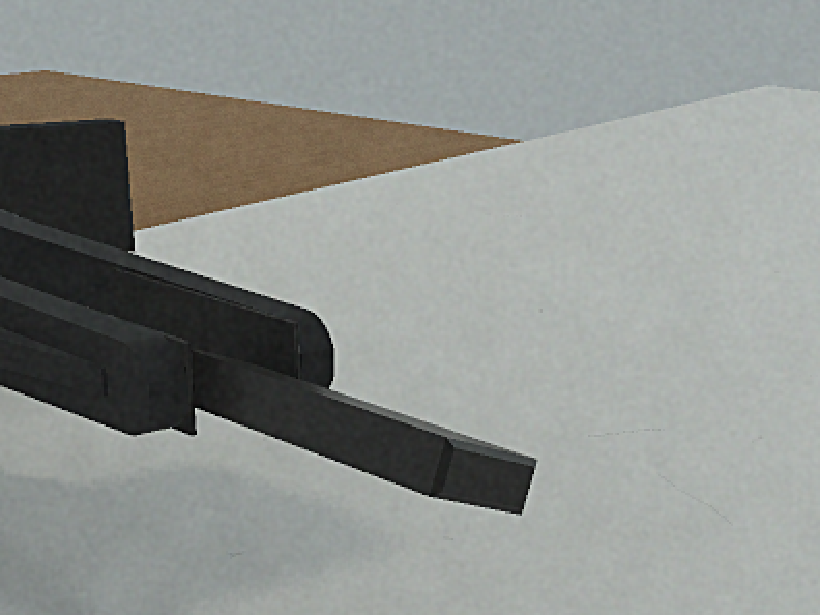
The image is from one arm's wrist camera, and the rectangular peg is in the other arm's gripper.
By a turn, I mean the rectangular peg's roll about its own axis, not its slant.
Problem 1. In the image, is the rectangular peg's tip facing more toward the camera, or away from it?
Toward

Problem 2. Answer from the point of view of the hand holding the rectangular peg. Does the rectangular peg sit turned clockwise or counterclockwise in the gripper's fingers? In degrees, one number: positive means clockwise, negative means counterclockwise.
-22.1
